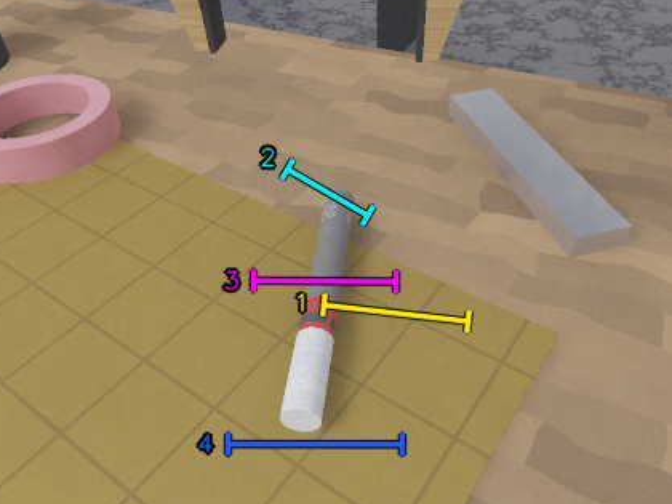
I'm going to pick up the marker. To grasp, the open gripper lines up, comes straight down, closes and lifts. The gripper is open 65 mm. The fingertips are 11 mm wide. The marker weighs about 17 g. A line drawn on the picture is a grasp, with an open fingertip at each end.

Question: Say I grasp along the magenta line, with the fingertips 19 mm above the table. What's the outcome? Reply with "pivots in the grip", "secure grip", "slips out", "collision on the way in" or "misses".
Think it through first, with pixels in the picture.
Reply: Open fingertips: (253, 280) and (396, 281)
Way in: clear.
Between the pads: nothing. They close 3 mm short of it.
Answer: misses
